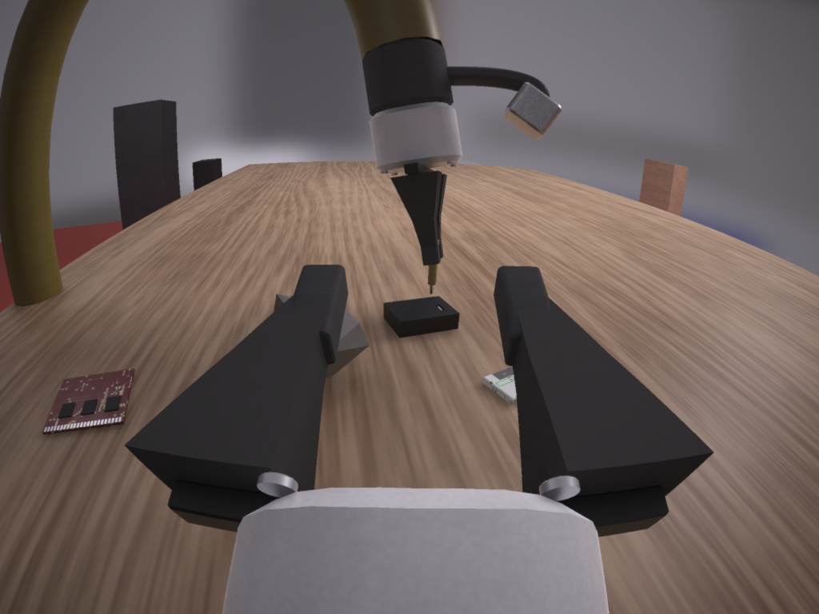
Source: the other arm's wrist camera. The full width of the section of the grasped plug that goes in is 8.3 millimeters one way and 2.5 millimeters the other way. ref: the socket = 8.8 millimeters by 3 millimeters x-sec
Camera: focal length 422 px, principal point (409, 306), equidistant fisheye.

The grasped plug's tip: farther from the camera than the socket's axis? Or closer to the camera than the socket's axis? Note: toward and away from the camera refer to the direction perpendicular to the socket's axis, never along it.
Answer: farther
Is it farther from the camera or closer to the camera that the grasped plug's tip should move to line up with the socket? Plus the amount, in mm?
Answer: 21 mm closer
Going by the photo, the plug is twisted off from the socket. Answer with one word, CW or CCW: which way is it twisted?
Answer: CW
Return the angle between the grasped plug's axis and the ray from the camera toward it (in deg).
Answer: 68.2
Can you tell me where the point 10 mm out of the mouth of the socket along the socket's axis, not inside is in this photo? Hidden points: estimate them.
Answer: (441, 293)
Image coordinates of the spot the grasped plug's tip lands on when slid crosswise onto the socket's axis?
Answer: (440, 304)
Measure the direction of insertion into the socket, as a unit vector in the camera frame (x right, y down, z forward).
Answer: [-0.04, 0.91, 0.41]
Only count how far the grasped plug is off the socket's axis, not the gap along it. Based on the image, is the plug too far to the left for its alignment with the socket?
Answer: Yes
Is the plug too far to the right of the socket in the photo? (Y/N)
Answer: N
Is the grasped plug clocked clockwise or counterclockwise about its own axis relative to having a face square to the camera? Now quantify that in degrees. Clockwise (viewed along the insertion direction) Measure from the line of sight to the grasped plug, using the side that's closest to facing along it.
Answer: Can't tell exactly from this view: probably between 11.0° clockwise and 29.0° counterclockwise. I'd look again from closer, or from another side.
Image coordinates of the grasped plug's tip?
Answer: (431, 292)
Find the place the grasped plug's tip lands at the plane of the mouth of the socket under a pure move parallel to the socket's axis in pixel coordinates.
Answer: (431, 294)
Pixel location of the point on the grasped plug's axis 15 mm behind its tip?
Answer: (432, 272)
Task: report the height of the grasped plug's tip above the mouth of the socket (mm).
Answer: 2
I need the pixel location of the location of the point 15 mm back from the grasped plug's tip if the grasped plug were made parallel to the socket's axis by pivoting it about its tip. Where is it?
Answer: (432, 272)
